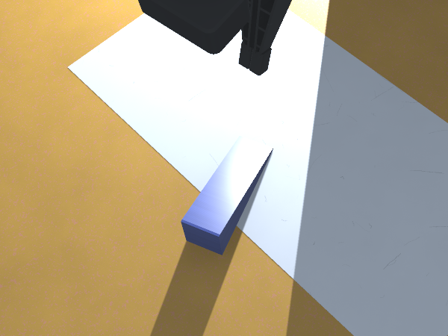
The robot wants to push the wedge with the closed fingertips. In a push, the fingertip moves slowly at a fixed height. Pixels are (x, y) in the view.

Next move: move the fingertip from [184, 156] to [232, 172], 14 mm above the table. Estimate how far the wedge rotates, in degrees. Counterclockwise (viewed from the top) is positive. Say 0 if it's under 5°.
-24

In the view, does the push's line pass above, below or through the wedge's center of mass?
Above it

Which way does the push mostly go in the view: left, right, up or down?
right
